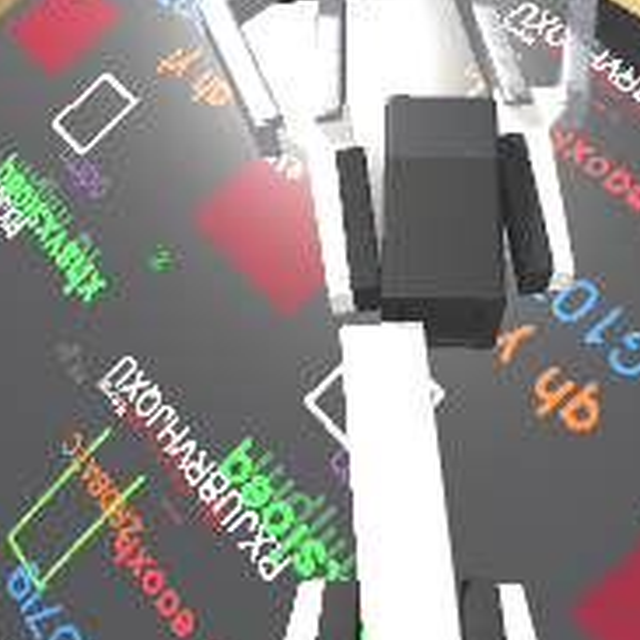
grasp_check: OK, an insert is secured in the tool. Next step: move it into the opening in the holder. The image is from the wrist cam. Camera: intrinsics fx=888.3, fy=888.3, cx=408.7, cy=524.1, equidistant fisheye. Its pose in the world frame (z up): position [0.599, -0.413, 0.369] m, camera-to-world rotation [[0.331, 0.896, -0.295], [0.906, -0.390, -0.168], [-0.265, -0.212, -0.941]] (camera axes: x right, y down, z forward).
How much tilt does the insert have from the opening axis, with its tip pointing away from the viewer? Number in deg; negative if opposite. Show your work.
If it were straight, the insert would be seen about 66° from end-on
It's seen about 56° from end-on
Its back end leans 66 - 56 = 10° toward the viewer, so its tip points away from the viewer
Answer: 10
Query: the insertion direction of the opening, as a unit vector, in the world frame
[-0.94, 0.35, 0.00]
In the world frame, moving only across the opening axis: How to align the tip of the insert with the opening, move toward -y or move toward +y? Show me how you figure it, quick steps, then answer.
Move to the right ≈ 13.1 mm, along [0.34, 0.90, -0.26]
Move away from the viewer ≈ 1.9 mm, along [-0.10, -0.25, -0.96]
y: 13.1 × 0.9 + 1.9 × -0.25 = 11.3 mm
Answer: +y
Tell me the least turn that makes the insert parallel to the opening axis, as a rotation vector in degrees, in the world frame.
[3, 8, -8]
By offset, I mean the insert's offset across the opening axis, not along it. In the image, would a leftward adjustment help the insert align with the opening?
No
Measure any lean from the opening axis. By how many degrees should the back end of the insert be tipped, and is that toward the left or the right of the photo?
6°, toward the left.
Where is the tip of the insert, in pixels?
(383, 347)
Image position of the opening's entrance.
(441, 324)
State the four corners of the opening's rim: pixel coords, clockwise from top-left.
(401, 306), (484, 307), (478, 341), (401, 340)
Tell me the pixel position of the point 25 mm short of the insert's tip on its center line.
(392, 445)
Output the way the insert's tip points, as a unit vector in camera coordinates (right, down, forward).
[-0.09, -0.92, 0.38]
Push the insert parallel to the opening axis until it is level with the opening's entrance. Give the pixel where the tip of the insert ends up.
(383, 320)
